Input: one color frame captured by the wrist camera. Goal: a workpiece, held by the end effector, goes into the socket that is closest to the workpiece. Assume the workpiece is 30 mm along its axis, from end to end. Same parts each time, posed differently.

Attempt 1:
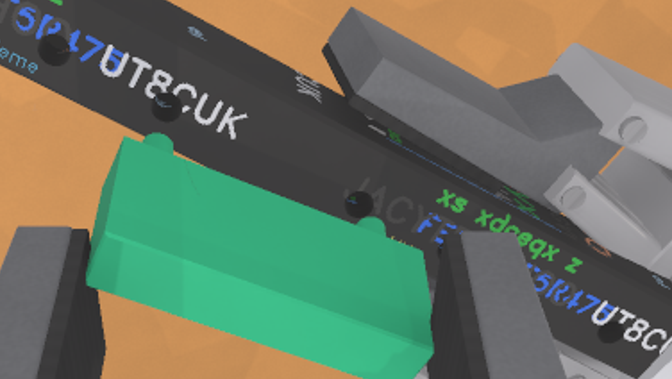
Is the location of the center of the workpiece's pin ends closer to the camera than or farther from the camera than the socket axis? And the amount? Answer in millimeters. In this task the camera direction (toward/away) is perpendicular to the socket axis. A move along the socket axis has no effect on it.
0.0 mm

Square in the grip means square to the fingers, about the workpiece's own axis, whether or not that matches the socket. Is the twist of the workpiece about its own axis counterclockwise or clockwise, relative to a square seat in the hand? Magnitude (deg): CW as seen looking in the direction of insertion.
clockwise, 24.5 degrees

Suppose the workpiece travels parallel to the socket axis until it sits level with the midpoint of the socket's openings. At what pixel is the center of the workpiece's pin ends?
(265, 157)

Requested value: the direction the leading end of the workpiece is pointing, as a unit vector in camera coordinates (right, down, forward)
[0.01, -0.70, 0.72]

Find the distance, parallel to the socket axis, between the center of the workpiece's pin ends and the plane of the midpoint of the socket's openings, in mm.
11.0 mm

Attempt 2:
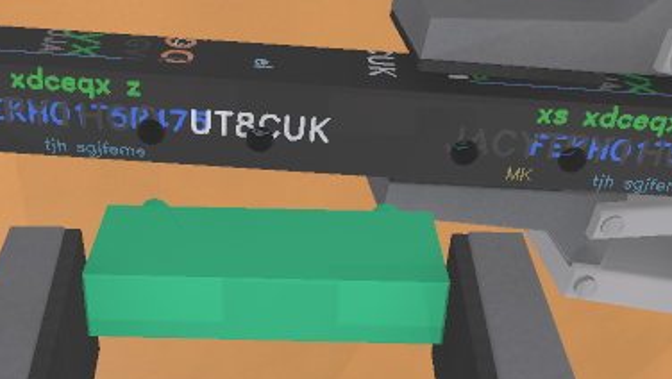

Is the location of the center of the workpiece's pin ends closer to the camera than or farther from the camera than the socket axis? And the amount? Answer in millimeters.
closer, 1.2 mm

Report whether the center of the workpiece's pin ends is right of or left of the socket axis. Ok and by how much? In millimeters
left, 15.4 mm

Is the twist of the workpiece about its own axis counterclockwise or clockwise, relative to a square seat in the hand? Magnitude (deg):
clockwise, 0.2 degrees

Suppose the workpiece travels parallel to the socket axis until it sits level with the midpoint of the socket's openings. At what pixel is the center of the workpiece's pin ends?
(274, 141)

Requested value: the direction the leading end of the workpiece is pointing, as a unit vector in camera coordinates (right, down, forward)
[0.02, -0.54, 0.84]

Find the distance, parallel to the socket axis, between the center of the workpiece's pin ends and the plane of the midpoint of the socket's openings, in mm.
22.8 mm

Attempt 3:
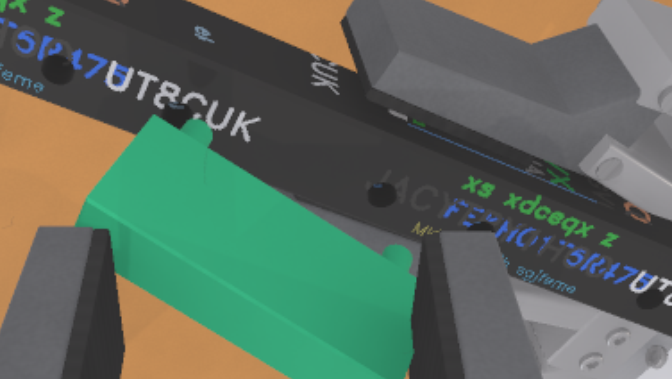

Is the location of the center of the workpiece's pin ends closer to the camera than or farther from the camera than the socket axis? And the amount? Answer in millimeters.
farther, 0.7 mm

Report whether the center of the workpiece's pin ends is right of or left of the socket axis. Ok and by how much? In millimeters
right, 2.6 mm

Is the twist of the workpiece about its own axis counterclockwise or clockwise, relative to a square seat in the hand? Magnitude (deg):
clockwise, 25.1 degrees

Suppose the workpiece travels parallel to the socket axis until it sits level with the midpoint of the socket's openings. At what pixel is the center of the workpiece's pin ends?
(299, 160)

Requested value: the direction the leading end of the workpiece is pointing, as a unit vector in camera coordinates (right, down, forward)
[0.33, -0.65, 0.69]

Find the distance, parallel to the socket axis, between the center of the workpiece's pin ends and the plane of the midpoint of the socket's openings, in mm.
8.8 mm

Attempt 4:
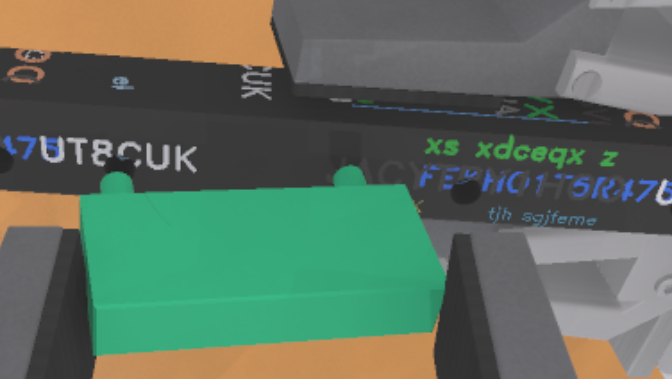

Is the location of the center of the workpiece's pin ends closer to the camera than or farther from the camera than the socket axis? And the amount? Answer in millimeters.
closer, 2.8 mm

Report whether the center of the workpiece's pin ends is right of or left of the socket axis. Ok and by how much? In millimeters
0.0 mm

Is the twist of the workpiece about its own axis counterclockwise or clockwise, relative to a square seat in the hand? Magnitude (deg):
clockwise, 7.3 degrees

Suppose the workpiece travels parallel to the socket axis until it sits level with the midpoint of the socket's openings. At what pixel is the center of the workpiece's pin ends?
(235, 161)

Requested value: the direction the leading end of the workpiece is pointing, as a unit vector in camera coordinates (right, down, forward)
[-0.21, -0.74, 0.64]

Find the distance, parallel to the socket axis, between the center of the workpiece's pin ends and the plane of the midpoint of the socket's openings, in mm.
4.6 mm

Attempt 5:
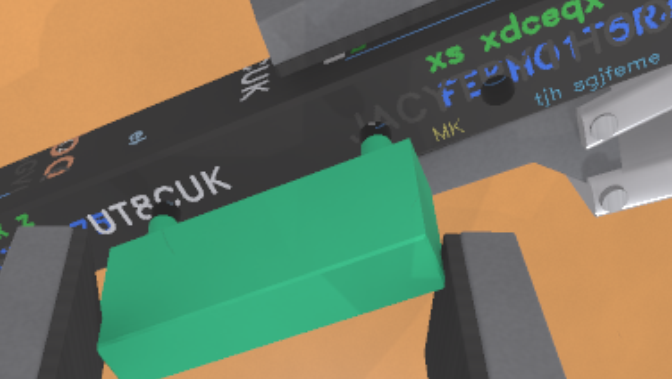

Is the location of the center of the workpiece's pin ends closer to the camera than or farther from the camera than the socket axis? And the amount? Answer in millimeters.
closer, 0.1 mm

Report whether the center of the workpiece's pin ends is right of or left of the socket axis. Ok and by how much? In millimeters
0.0 mm

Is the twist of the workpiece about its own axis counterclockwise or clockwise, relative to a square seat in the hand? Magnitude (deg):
counterclockwise, 24.9 degrees

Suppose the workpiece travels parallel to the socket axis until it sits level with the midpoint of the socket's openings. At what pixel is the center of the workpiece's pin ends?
(266, 175)

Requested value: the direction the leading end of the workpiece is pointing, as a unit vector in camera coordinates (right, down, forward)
[0.00, -0.70, 0.72]

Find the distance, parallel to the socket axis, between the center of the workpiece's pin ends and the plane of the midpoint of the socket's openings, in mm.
2.9 mm

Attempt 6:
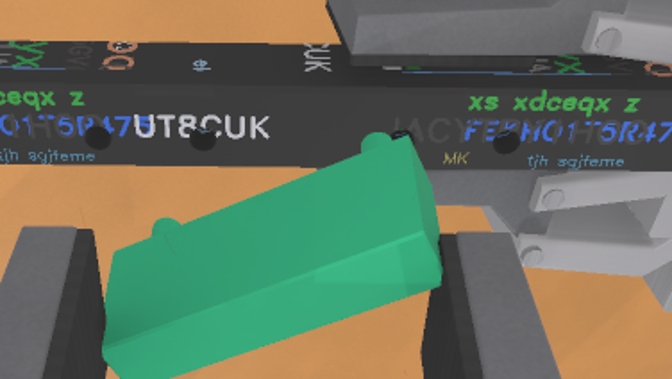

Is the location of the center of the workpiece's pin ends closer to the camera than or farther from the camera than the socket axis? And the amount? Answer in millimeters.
closer, 9.9 mm

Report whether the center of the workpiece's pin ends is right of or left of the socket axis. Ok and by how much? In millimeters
left, 5.7 mm

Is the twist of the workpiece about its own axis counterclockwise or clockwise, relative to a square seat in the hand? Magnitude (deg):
counterclockwise, 26.7 degrees

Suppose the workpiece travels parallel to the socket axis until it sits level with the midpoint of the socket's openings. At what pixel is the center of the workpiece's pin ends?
(269, 92)

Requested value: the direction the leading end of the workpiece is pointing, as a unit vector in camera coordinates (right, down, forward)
[0.01, -0.70, 0.72]

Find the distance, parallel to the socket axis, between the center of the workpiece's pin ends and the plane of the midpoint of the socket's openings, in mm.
27.8 mm

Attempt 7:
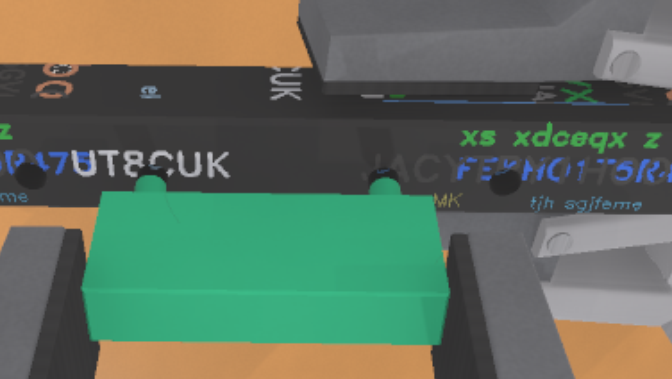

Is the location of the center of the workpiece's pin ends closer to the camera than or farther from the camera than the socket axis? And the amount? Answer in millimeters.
0.0 mm

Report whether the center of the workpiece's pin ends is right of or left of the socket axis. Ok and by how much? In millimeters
0.0 mm

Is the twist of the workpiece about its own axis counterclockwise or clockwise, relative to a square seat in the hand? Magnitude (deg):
0.0 degrees

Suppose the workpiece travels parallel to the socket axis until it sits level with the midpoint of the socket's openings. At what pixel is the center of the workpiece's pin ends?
(268, 179)

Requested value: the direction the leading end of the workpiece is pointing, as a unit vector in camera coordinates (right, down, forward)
[0.01, -0.70, 0.72]

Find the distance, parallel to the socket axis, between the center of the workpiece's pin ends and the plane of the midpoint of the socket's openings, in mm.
1.9 mm

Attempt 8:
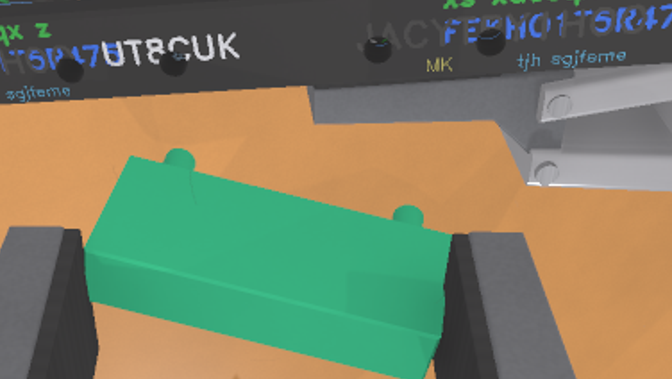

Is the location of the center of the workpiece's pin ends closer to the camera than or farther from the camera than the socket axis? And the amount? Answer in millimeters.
farther, 3.4 mm

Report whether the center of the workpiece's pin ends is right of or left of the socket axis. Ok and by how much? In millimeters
right, 6.3 mm

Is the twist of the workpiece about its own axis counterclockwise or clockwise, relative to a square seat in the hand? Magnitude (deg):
clockwise, 8.4 degrees

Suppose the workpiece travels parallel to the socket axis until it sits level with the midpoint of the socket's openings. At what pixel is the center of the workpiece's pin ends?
(307, 79)

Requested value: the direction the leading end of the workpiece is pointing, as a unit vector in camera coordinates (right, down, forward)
[0.19, -0.70, 0.69]

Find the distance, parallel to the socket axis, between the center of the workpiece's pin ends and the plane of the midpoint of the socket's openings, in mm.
32.0 mm
